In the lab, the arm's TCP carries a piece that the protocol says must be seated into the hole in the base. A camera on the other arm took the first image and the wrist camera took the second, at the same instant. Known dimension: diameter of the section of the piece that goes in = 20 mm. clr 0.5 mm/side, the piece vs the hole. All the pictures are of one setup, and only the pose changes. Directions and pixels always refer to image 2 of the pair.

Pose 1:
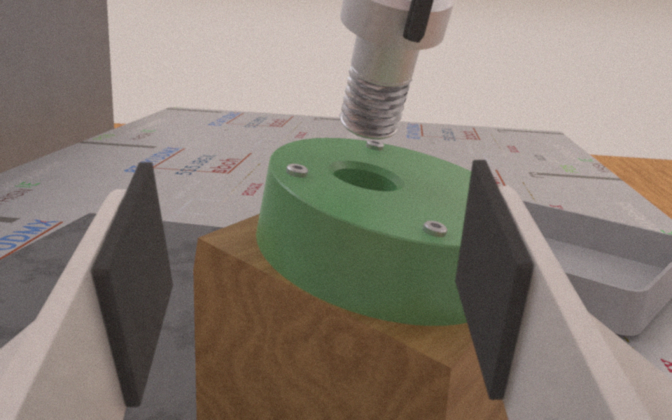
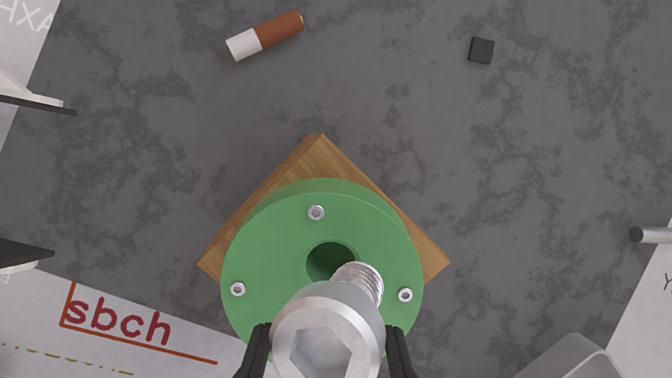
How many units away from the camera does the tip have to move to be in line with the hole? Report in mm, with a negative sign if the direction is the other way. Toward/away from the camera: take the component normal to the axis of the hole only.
-0.8
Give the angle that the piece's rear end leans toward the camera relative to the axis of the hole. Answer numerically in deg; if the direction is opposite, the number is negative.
7
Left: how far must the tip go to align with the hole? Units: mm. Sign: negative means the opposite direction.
10.4
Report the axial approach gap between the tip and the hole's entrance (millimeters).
14.1 mm

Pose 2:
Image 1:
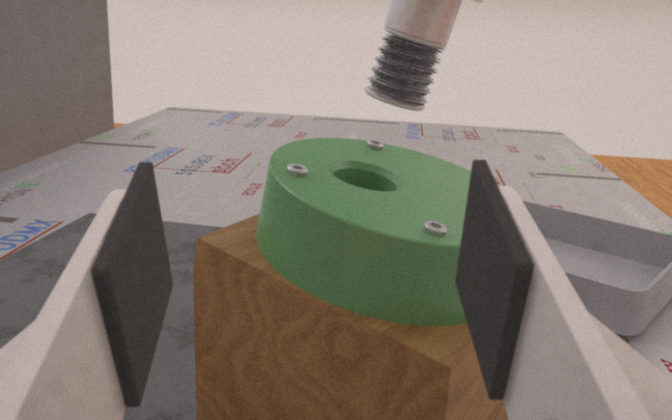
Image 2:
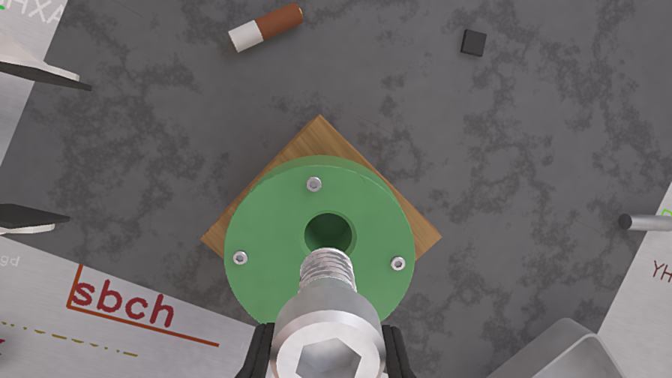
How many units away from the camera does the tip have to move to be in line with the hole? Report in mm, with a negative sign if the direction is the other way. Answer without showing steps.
-2.9
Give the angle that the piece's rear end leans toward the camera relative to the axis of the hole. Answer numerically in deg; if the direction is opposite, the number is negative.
-5
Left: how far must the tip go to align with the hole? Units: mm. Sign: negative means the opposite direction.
0.1
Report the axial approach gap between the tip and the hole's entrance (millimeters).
25.2 mm

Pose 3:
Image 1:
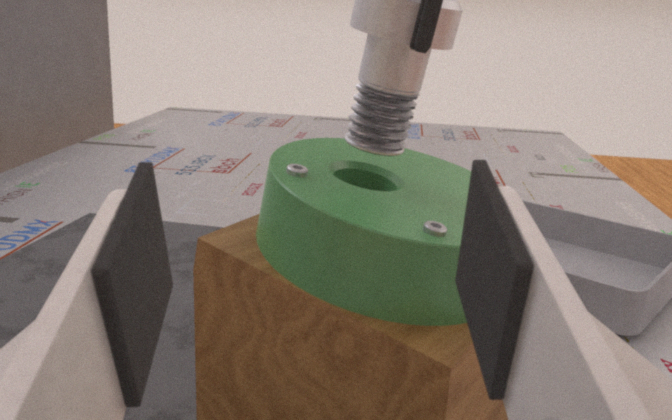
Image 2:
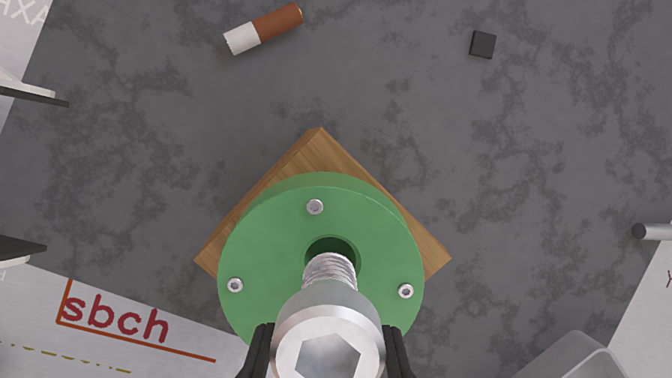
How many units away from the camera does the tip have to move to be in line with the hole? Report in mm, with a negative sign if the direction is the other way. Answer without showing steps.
0.0
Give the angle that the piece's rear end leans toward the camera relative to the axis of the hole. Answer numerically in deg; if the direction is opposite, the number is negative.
0
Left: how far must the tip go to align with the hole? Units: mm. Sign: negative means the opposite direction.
0.0
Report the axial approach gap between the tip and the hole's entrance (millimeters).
10.1 mm
